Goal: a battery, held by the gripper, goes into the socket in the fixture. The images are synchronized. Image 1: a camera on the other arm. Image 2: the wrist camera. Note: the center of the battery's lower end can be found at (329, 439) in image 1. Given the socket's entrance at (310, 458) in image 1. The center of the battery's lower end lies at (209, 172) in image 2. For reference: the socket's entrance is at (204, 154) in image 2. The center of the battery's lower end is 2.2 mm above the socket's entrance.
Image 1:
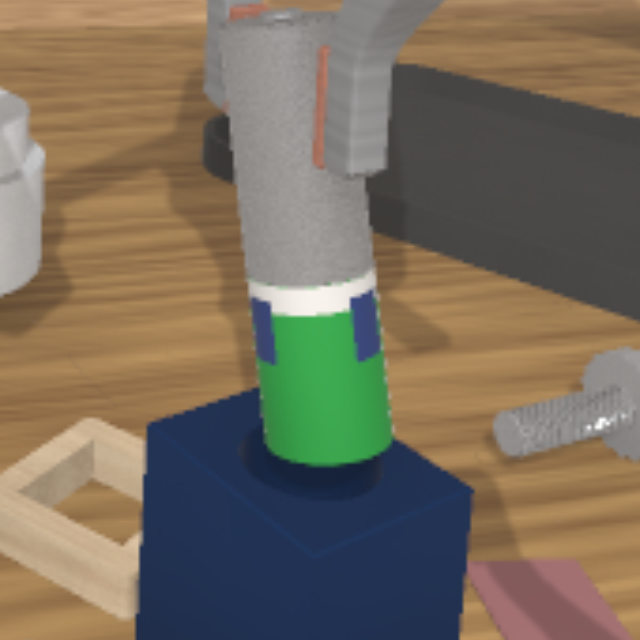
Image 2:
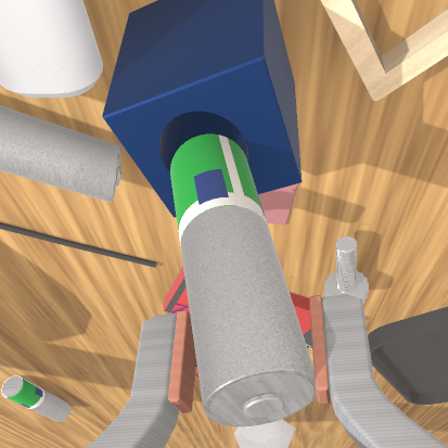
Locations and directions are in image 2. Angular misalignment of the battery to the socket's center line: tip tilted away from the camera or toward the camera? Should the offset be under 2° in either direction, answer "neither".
away
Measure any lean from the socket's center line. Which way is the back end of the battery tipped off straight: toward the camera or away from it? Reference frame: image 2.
The back end is tipped toward the camera.
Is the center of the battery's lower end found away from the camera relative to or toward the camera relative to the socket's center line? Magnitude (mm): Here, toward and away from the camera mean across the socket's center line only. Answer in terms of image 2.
away, 3.5 mm
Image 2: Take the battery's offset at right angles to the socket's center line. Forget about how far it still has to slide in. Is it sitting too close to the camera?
No
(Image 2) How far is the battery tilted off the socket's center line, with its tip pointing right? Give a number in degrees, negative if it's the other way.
-10
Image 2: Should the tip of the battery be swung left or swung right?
It should be swung right.
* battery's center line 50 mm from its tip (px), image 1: (295, 138)
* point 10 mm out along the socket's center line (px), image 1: (314, 401)
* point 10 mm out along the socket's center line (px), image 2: (202, 181)
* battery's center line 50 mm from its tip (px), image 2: (242, 315)
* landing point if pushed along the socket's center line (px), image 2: (210, 166)
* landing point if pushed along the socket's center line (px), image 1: (328, 452)
